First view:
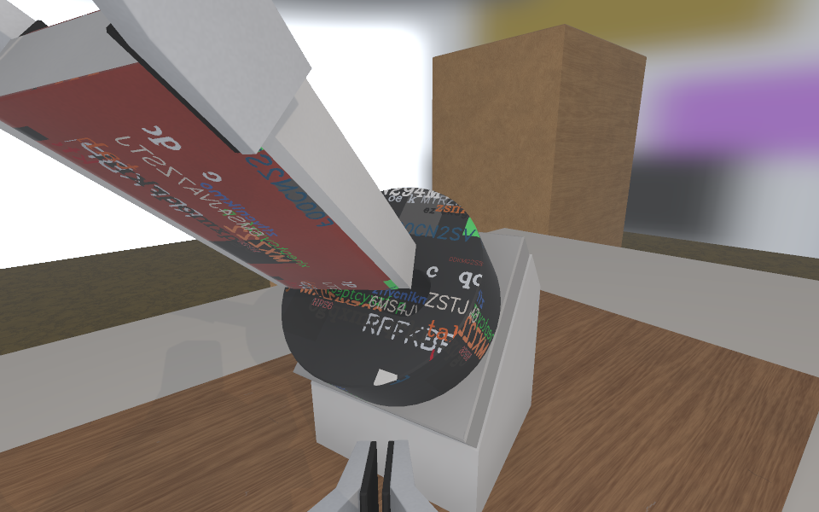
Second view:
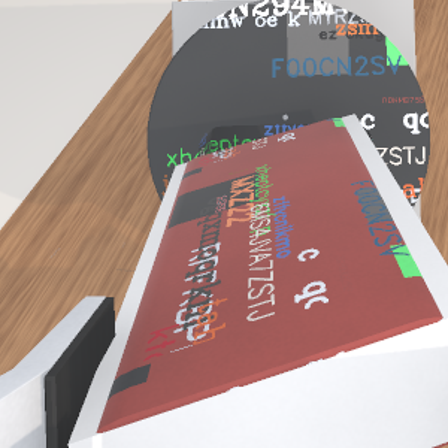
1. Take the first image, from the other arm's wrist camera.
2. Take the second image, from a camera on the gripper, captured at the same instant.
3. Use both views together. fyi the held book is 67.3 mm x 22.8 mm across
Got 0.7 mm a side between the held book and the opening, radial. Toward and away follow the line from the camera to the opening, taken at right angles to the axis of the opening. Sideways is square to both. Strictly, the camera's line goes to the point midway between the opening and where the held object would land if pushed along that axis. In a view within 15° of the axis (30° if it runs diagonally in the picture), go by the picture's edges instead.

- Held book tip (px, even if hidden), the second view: [272, 166]
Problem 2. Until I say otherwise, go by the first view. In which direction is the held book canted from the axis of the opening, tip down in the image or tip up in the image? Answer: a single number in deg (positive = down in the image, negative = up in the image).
-1.7
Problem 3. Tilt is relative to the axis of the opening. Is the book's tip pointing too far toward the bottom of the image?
No
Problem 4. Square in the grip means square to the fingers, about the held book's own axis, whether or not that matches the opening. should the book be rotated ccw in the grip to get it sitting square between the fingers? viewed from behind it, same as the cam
no
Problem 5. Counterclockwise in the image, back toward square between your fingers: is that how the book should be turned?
No
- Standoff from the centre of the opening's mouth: 16.0 mm
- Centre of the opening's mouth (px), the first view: [366, 283]
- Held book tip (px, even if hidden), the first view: [345, 266]
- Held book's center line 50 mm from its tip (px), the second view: [277, 231]
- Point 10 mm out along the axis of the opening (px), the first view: [357, 273]
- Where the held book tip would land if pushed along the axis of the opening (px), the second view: [277, 155]
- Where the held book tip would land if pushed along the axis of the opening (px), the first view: [361, 282]
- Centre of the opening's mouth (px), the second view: [286, 155]
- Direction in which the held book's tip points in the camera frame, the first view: [0.30, 0.41, 0.86]
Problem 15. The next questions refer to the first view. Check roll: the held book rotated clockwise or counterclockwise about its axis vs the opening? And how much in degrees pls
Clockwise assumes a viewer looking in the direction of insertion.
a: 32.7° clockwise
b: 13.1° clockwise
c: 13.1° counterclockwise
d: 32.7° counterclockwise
c
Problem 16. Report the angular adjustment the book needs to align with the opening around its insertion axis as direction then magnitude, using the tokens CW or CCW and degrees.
CW 13.1
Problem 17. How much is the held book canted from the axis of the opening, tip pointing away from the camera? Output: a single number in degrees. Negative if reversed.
9.2
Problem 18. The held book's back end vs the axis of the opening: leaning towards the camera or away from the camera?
Towards
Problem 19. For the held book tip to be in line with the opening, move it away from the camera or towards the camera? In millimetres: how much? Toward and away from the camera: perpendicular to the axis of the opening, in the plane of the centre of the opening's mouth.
Towards, 3.3 mm
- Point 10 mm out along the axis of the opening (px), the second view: [284, 162]
